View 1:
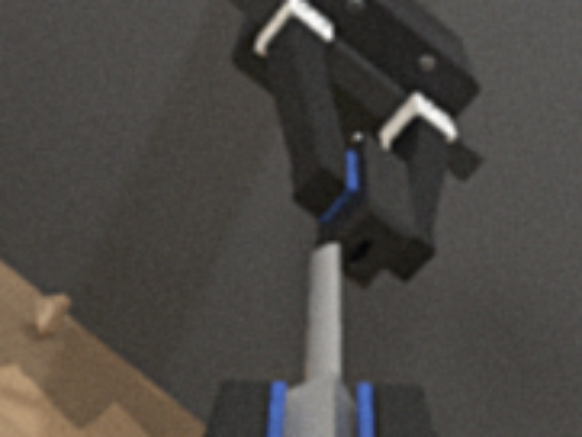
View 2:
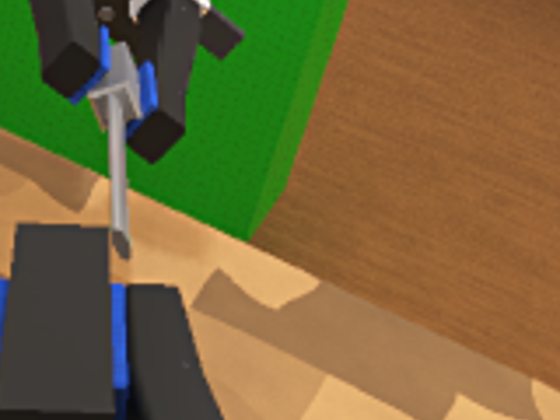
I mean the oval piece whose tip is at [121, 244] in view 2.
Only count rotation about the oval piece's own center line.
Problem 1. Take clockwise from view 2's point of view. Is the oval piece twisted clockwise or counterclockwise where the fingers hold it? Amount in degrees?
28.8° clockwise
